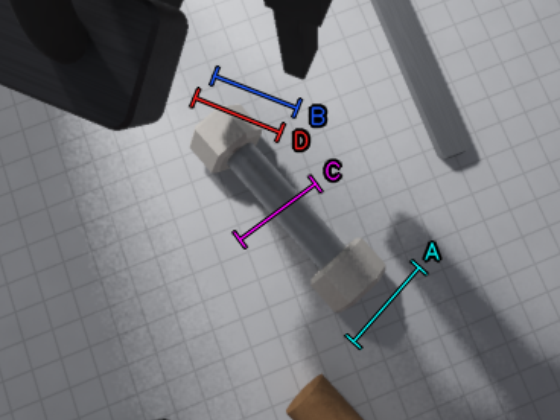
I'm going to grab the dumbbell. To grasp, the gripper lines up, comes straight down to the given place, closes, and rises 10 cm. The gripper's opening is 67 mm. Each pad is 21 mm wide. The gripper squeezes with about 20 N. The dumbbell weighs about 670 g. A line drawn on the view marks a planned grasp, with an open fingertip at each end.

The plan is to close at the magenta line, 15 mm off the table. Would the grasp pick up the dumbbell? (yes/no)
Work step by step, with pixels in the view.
Open fingertips: (239, 239) and (315, 183)
Way in: clear.
The fingers overlap it by 18 mm from their tips.
Width at the pads: 24 mm
Once gripped, the pads press on it head-on.
Weight: about 670 g
Center of mass: (285, 205), 0 mm horizontally from the middle of where it's gripped
The pads can hold that.
Answer: yes
